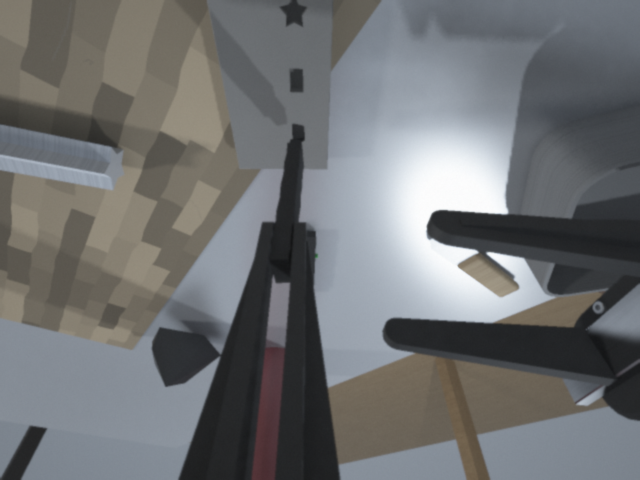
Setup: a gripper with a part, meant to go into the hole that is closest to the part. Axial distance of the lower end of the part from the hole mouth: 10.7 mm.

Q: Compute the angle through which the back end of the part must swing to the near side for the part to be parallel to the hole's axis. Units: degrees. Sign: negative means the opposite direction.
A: 1
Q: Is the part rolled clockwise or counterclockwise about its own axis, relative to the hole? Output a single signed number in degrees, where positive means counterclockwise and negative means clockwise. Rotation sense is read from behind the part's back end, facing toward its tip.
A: 4
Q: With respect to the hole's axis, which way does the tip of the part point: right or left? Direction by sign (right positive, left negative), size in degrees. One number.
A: 1
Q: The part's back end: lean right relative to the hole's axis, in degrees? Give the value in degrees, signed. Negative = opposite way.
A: -1
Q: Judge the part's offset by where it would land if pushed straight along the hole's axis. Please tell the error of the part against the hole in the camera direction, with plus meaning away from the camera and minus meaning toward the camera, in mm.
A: +1.7 mm
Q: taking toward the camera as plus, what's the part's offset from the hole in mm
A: -1.7 mm
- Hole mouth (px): (298, 133)
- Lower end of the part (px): (296, 147)
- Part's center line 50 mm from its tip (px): (288, 218)
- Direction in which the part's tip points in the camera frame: [0.01, -0.73, 0.69]
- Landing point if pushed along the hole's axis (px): (297, 136)
